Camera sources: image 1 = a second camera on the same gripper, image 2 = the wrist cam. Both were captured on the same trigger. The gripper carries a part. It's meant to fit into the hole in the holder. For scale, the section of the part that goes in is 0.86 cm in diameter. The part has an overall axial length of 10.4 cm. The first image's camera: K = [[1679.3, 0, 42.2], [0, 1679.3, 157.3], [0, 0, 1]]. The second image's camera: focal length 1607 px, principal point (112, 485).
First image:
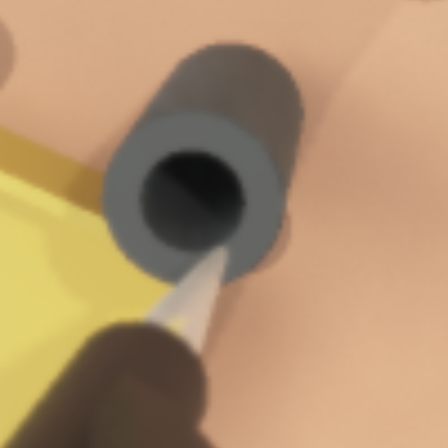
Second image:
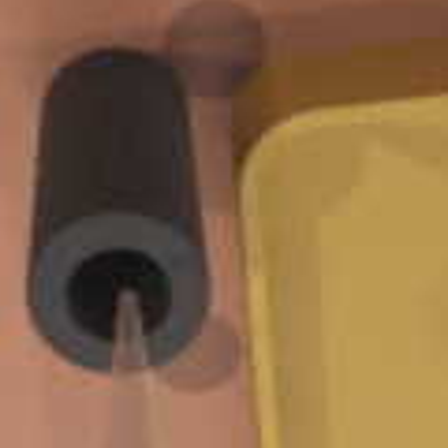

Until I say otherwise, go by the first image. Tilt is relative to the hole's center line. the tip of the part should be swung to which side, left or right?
left
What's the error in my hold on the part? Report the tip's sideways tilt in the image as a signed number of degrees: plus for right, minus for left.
3.6°
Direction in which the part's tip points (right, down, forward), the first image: [0.24, -0.18, 0.95]
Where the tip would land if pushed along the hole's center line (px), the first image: (227, 231)
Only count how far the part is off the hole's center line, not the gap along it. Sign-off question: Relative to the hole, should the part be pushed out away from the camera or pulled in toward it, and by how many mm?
In toward the camera, 2.0 mm
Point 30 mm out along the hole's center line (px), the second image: (121, 427)
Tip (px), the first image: (220, 254)
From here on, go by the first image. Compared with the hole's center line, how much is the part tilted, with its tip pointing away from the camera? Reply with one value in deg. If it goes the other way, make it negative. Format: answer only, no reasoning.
0.7
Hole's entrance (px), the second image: (118, 296)
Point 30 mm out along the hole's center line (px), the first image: (163, 268)
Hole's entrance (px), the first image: (192, 201)
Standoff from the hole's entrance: 10.5 mm
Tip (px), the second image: (128, 294)
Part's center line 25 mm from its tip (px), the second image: (131, 422)
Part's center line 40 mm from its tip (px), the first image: (159, 353)
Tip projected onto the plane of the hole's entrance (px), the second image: (126, 254)
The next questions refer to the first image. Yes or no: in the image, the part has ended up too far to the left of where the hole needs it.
No
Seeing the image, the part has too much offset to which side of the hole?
The right
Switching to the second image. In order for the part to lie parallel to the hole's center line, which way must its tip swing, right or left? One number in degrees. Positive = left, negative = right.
0.1
